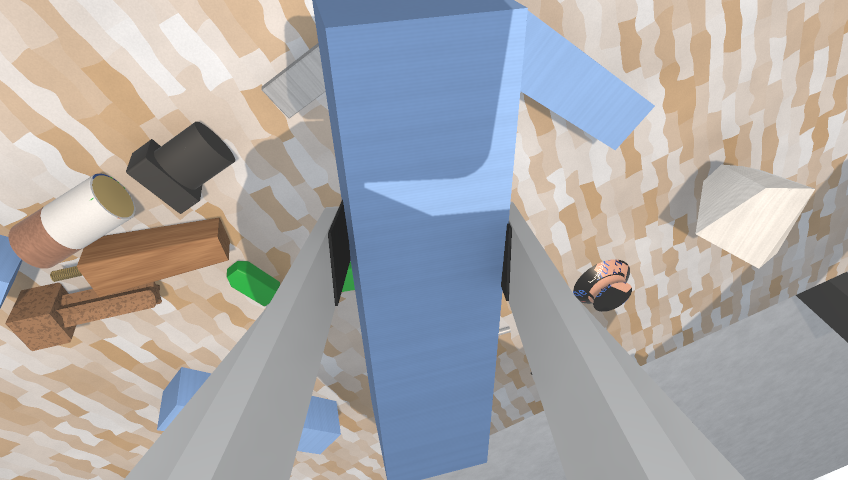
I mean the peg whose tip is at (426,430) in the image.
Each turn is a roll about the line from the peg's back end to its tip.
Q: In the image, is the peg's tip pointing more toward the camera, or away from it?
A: Away

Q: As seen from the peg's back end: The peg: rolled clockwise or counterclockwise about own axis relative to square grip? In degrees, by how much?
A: Counterclockwise, 13 degrees

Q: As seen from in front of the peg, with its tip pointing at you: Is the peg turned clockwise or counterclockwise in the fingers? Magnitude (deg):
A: Clockwise, 13 degrees
